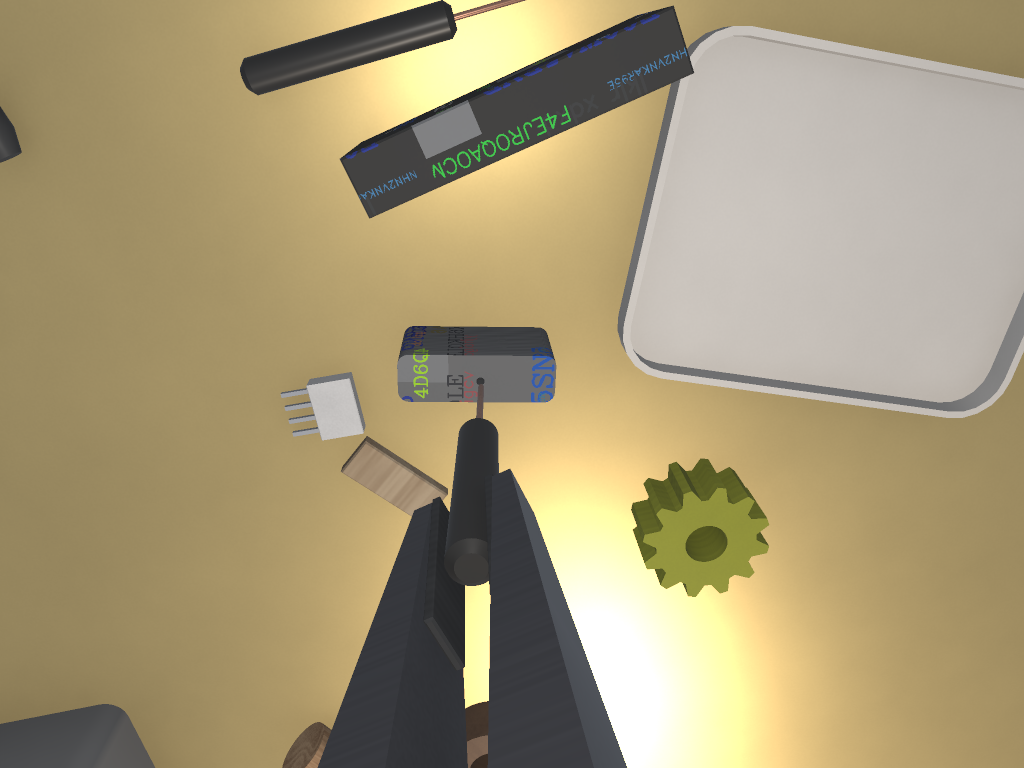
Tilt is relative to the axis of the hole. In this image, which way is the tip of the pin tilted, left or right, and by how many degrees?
Right, 2 degrees
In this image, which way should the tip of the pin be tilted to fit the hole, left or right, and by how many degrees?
Left, 2 degrees
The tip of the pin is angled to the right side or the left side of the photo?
It is angled to the right side.
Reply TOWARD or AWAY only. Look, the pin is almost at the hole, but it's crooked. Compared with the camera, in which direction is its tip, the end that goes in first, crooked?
AWAY
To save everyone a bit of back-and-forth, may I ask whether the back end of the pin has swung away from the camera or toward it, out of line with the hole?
Toward
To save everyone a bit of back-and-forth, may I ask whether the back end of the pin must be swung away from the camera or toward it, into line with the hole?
Away
